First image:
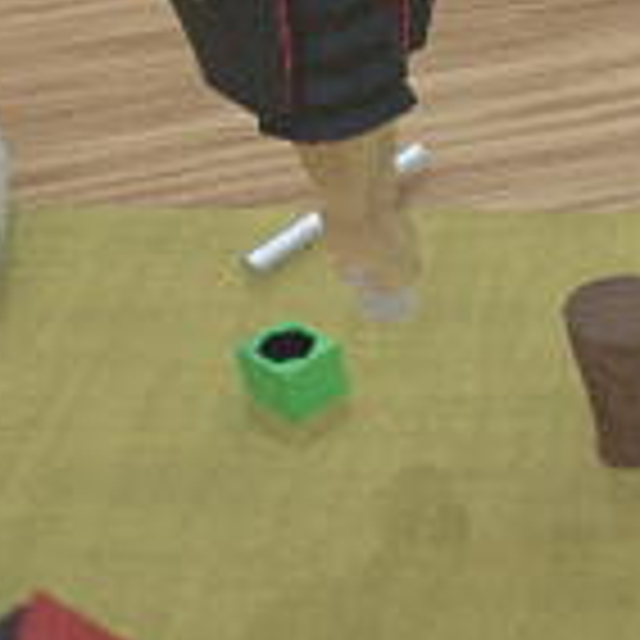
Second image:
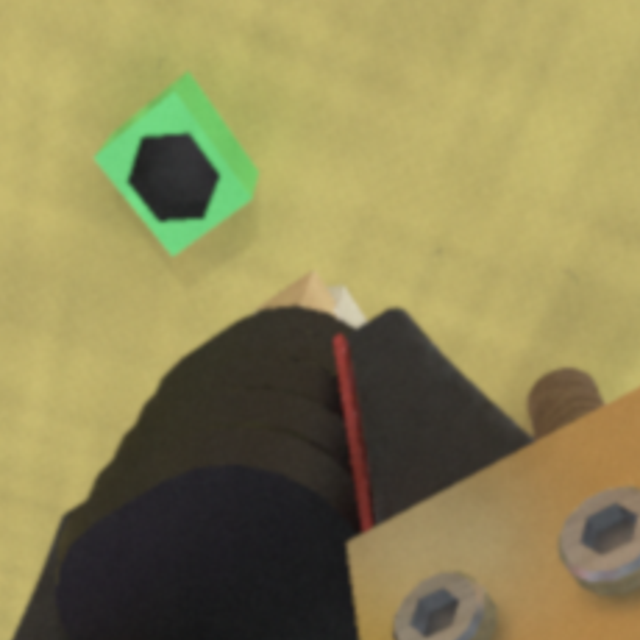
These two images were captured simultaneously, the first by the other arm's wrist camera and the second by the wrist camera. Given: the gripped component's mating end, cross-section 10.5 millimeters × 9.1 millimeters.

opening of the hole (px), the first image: (286, 345)
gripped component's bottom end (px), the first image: (389, 312)
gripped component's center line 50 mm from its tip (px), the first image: (317, 32)
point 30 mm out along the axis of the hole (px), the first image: (252, 205)
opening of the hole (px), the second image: (173, 178)
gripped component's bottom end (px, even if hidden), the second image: (325, 321)
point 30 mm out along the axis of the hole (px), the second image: (127, 269)
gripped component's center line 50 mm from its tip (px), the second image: (268, 515)
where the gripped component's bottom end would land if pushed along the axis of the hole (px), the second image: (328, 283)
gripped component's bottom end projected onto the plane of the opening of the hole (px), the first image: (399, 366)
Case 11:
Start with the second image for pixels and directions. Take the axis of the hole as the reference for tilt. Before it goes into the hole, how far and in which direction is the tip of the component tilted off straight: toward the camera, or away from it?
5.4° away from the camera
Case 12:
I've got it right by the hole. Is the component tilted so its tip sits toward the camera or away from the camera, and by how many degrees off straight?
Tip away from the camera, 5.4°
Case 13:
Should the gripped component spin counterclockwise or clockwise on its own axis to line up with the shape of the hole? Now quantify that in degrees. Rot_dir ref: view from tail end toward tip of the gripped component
0.0°
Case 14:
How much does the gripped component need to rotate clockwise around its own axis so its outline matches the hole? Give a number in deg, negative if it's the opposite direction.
0.0
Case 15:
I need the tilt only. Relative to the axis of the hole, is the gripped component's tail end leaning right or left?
left
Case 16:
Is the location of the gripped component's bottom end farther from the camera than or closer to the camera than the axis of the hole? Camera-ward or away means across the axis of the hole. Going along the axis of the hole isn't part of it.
farther
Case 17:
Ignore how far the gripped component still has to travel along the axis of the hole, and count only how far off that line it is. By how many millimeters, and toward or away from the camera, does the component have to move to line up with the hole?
7.2 mm toward the camera.
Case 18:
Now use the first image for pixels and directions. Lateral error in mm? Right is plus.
20.0 mm
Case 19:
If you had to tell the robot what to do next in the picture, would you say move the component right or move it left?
I'd say move it left.
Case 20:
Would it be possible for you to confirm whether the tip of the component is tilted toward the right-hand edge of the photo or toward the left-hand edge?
It is tilted toward the right-hand edge.
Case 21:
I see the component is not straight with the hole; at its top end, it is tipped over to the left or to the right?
It is tipped to the left.
